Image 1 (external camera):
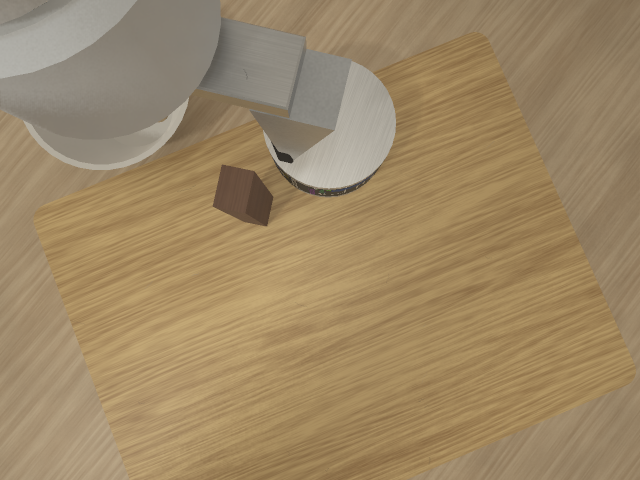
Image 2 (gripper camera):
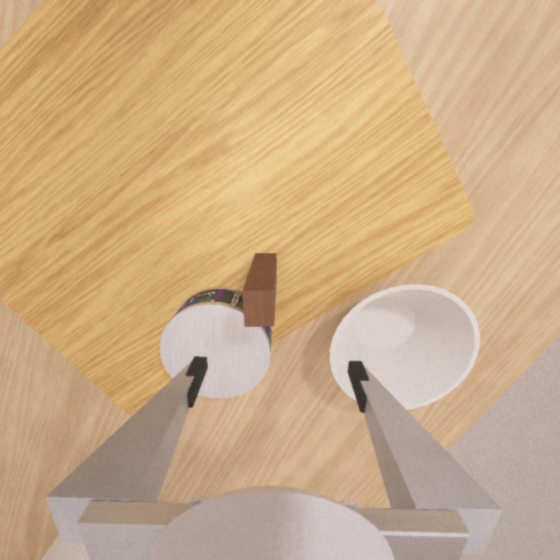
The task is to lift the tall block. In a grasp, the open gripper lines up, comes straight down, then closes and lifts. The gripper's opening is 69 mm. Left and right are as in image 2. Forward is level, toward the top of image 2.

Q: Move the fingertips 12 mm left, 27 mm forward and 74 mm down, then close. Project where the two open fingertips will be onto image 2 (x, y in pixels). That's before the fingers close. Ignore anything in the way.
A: (213, 265) and (311, 268)

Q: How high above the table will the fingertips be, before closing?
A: 30 mm

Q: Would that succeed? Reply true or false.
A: true

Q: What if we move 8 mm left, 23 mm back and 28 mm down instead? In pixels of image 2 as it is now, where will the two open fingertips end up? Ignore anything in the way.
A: (209, 366) and (322, 369)

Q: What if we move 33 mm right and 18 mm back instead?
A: (275, 391) and (409, 395)

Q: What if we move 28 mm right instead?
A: (264, 362) and (403, 366)

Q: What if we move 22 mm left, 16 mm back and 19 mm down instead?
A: (180, 364) and (300, 368)

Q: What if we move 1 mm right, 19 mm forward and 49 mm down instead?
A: (225, 288) and (335, 291)

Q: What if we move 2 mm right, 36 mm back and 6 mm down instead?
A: (220, 409) and (344, 413)

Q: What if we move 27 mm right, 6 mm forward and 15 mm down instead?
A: (263, 336) and (392, 340)

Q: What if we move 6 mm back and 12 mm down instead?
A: (214, 358) and (342, 361)
